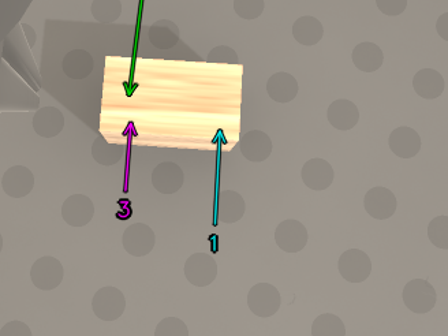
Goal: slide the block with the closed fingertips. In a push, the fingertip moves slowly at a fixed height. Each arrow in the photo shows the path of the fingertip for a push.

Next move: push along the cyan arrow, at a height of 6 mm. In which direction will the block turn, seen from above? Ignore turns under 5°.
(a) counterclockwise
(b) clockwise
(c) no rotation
a
